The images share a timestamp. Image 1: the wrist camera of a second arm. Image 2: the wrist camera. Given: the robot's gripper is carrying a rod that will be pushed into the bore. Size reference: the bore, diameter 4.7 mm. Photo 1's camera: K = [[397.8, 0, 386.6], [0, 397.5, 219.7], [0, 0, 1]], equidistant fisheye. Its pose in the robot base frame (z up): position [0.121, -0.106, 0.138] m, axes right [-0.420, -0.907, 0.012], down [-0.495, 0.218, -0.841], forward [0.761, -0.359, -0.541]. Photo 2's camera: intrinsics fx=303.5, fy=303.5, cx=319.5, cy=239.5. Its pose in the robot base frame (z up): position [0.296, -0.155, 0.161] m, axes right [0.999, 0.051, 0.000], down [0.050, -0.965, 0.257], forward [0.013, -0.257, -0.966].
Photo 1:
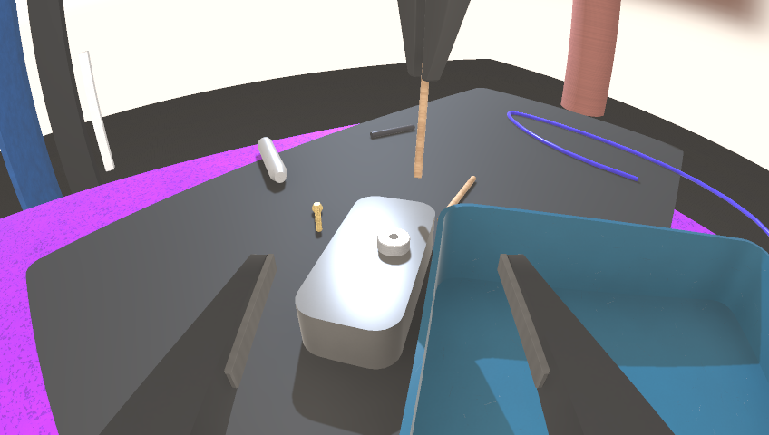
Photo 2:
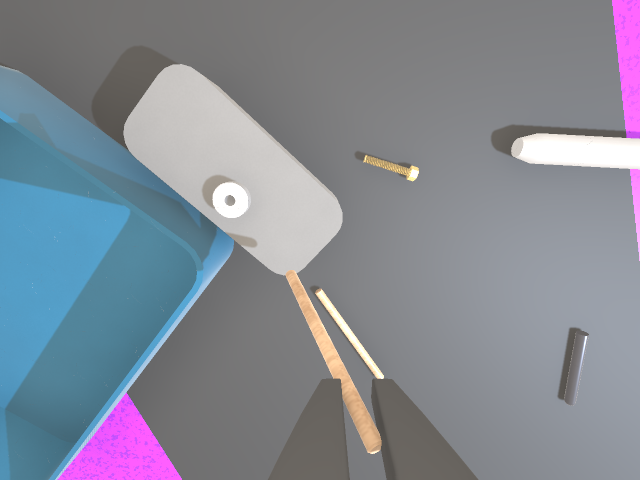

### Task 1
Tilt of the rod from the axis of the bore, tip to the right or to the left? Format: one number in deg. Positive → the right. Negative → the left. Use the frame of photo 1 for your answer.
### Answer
-2
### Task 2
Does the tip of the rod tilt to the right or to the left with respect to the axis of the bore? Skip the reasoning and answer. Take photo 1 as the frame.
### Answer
Left
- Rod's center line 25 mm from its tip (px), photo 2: [310, 314]
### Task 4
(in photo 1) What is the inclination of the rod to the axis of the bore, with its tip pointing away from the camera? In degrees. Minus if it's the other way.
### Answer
-27
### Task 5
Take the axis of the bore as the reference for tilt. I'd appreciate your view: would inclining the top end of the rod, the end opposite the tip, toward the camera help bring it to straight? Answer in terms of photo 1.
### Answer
Yes
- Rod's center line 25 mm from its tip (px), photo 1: [421, 131]
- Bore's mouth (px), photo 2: [229, 200]
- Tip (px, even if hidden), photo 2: [290, 273]
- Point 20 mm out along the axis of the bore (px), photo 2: [214, 207]
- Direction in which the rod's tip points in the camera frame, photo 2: [-0.36, -0.49, 0.79]
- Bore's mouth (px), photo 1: [393, 236]
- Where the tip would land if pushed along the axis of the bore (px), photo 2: [292, 263]
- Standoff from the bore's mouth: 12.5 mm
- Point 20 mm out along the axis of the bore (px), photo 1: [394, 199]
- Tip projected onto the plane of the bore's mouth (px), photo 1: [416, 198]
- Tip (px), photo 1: [417, 177]
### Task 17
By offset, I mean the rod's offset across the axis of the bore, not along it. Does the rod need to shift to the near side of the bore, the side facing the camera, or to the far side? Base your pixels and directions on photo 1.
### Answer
near
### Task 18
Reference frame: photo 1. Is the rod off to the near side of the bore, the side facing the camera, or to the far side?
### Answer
far
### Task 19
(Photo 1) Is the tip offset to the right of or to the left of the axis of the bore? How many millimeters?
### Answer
Right, 10.6 mm
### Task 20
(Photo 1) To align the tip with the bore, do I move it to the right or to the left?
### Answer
Left
